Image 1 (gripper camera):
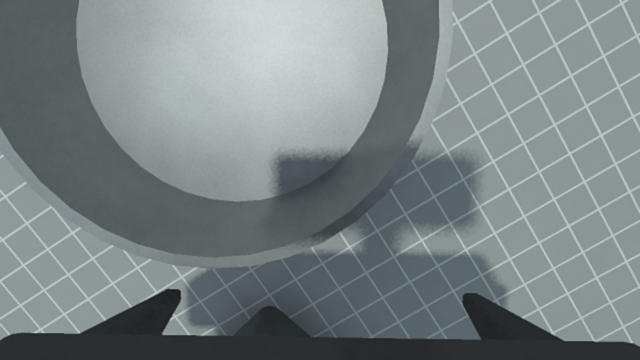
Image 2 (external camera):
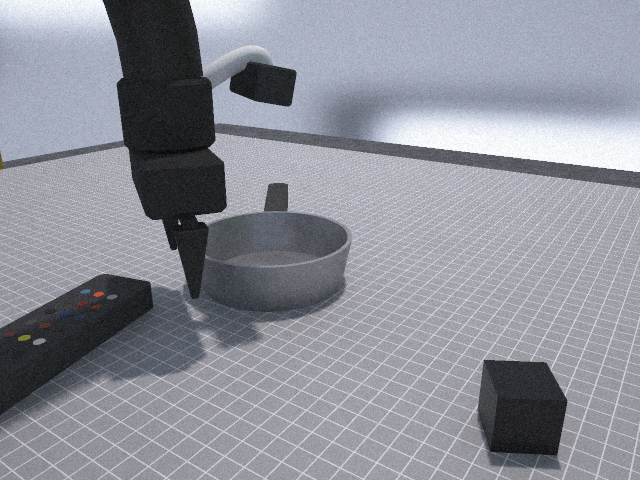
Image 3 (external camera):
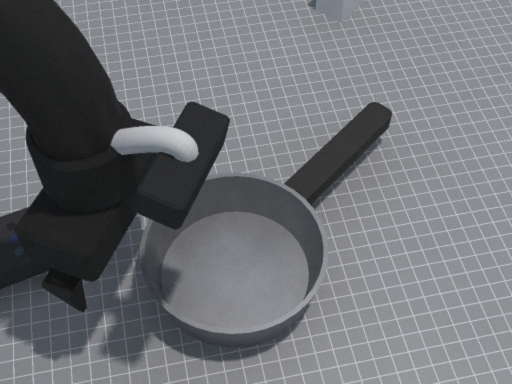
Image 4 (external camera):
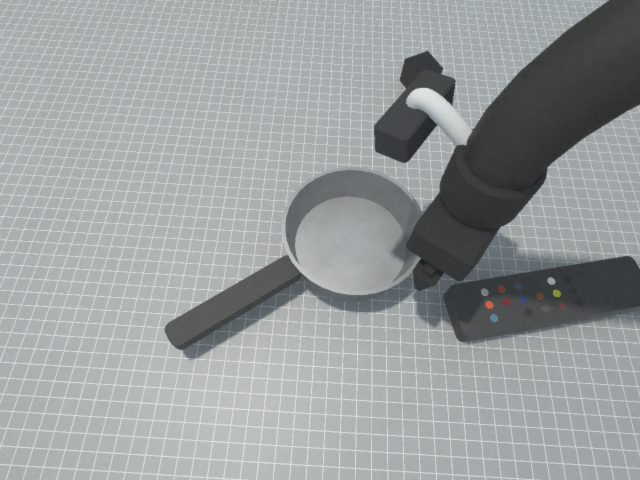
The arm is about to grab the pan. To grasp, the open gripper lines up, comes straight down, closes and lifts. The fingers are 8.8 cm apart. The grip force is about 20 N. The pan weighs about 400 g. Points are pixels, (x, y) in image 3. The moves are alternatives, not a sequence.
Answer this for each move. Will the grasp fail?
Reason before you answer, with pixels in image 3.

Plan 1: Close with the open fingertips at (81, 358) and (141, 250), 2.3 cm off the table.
Way in: a finger hits the pan at (143, 235).
Answer: Yes

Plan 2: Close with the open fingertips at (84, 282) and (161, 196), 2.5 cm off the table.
Way in: clear.
Between the pads: nothing. They close 0.9 cm to the side of it.
Answer: Yes
